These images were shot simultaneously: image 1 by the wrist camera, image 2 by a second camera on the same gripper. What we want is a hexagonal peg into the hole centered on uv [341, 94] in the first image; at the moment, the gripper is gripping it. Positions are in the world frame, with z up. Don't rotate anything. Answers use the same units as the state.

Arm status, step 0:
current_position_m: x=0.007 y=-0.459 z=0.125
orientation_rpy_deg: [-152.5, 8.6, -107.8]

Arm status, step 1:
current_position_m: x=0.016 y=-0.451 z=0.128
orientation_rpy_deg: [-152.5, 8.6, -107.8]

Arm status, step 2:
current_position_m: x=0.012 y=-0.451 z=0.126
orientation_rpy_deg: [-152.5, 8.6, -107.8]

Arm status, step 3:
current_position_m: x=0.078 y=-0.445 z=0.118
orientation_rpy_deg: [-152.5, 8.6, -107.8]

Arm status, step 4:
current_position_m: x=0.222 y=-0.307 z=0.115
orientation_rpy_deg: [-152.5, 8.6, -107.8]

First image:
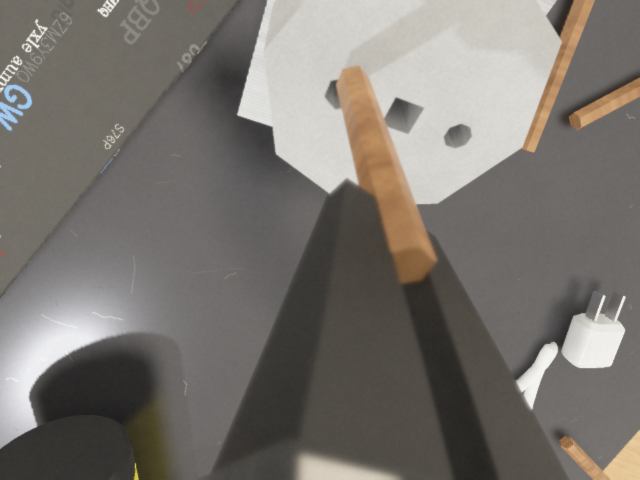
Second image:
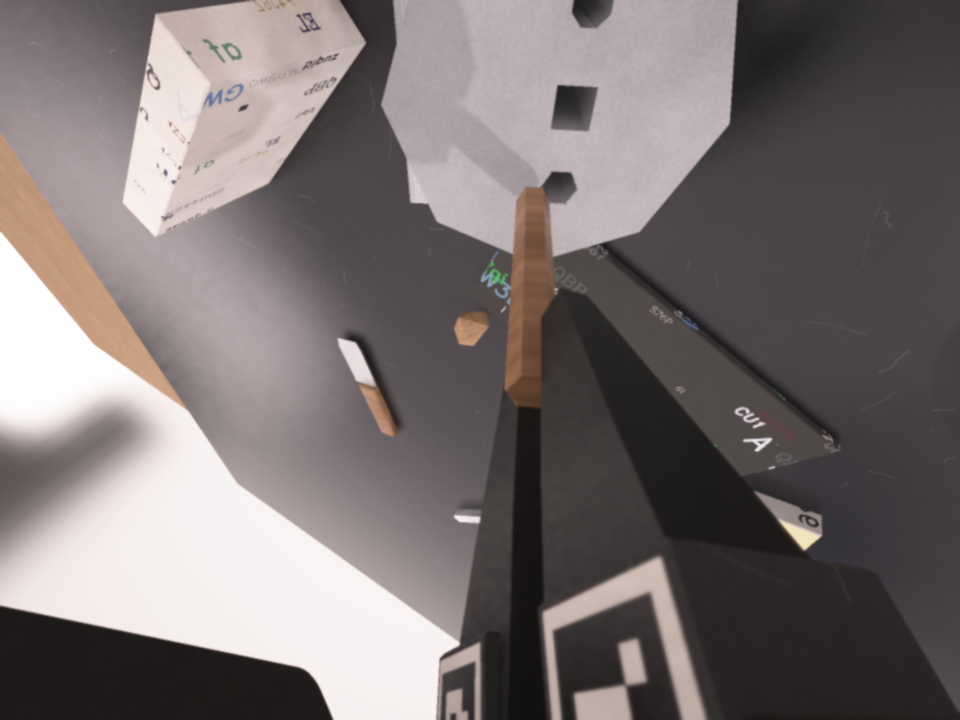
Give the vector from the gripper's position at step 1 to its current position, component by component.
x=0.206 y=0.144 z=-0.013
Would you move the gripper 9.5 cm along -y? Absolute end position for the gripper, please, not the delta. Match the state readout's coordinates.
x=0.222 y=-0.402 z=0.115
